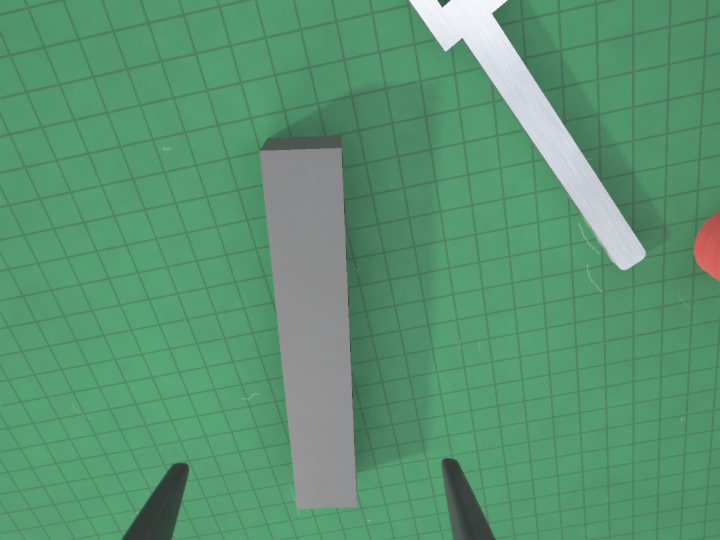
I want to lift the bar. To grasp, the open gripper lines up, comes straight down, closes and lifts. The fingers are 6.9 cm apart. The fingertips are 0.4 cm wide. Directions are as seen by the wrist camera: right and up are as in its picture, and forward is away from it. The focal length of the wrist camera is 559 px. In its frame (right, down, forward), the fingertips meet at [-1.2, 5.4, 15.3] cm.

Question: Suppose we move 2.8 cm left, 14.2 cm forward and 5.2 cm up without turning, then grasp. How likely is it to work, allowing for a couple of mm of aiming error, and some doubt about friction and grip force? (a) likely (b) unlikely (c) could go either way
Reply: c
